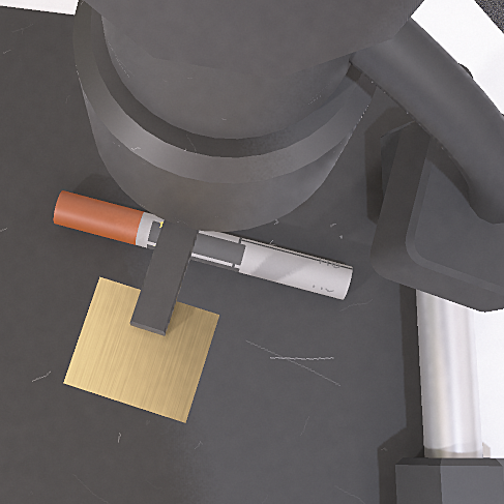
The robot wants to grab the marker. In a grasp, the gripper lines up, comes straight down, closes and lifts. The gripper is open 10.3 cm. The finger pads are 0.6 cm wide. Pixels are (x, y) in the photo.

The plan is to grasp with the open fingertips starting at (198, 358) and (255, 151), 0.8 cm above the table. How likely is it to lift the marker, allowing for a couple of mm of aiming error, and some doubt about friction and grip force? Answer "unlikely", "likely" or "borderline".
likely
